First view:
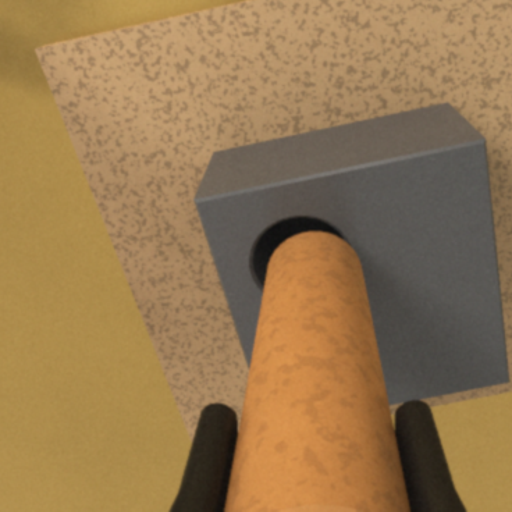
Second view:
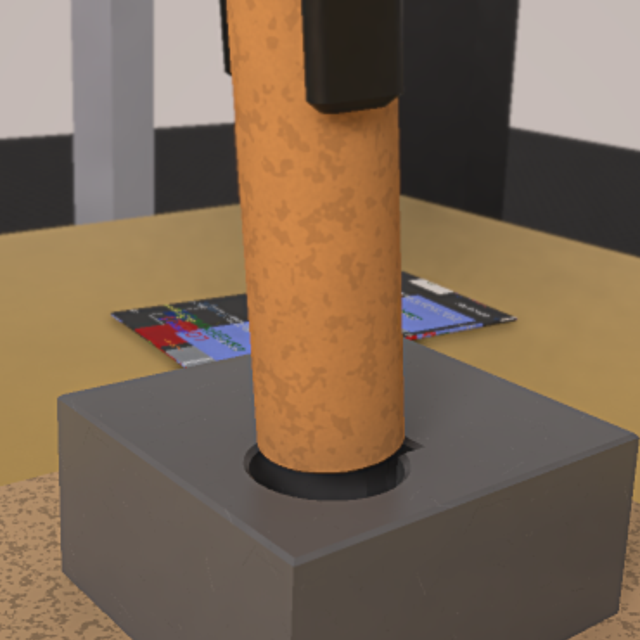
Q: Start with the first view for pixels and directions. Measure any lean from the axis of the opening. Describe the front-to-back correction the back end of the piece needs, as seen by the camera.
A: Leaning away from the camera

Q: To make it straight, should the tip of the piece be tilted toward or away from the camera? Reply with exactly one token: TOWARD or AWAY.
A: TOWARD

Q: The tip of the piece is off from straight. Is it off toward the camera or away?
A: away

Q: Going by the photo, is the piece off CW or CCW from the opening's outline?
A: It's off 13° CCW.

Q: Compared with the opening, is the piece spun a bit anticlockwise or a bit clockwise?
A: anticlockwise

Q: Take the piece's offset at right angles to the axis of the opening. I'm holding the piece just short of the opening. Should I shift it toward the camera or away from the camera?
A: I should shift it toward the camera.

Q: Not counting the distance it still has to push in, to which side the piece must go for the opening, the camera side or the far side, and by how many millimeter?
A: To the camera side, 2.5 mm.

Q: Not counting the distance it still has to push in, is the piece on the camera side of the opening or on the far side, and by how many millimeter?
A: On the far side, 2.5 mm.

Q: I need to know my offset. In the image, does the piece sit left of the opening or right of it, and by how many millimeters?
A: Right of it, 3.5 mm

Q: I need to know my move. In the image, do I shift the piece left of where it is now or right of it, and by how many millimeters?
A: Left of it, 3.5 mm
